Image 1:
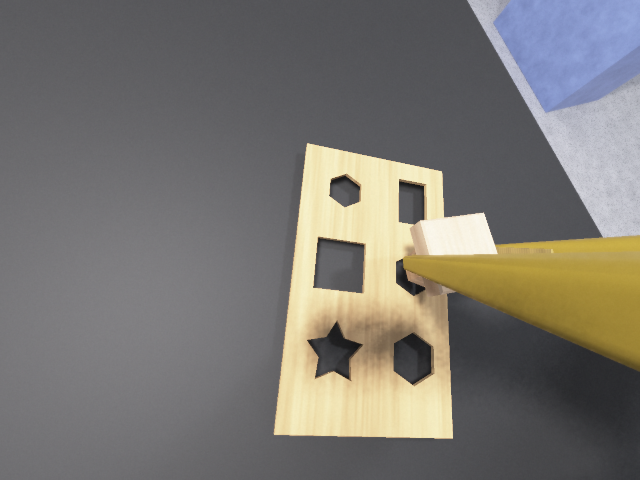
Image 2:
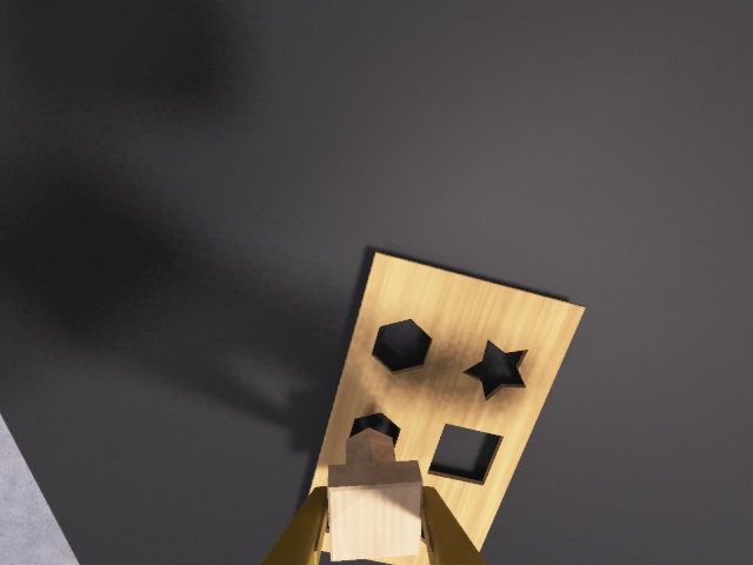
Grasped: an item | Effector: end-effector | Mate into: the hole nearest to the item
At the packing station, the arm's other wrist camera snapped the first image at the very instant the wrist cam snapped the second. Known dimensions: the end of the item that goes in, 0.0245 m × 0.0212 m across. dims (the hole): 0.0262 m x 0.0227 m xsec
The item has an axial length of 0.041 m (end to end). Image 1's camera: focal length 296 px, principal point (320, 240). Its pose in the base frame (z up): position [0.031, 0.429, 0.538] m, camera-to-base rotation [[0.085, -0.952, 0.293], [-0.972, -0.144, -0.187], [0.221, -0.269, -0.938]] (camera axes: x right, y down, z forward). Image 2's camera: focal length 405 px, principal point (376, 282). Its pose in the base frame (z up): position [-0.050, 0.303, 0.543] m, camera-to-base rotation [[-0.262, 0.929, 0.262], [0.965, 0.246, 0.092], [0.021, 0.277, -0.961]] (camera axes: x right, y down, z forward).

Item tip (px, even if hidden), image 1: (421, 267)
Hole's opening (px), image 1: (413, 274)
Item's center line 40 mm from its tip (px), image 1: (463, 251)
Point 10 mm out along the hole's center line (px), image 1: (422, 271)
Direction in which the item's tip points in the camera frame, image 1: [-0.16, 0.28, 0.95]
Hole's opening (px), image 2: (374, 435)
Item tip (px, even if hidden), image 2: (368, 448)
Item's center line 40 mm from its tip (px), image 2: (375, 521)
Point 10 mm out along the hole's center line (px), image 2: (374, 449)
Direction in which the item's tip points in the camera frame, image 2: [-0.08, -0.29, 0.95]
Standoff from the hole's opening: 5.6 mm
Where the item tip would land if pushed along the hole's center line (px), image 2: (368, 440)
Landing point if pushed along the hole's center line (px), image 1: (416, 269)
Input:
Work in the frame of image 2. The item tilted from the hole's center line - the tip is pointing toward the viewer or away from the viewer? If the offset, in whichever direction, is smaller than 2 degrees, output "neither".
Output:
neither
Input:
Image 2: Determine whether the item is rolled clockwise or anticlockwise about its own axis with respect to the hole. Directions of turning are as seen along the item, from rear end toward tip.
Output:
Anticlockwise
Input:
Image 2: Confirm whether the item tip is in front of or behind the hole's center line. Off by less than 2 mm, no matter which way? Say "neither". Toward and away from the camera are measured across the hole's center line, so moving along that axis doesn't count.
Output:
Behind
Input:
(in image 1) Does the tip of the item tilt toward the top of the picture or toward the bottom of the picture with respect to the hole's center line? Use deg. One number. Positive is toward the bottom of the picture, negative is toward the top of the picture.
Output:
1
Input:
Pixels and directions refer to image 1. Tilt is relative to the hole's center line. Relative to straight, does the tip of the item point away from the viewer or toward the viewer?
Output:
away
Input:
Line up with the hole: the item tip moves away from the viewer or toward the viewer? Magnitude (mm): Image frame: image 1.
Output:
Toward, 3.0 mm
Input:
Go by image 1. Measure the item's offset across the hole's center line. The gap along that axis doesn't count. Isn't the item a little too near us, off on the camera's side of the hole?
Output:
No
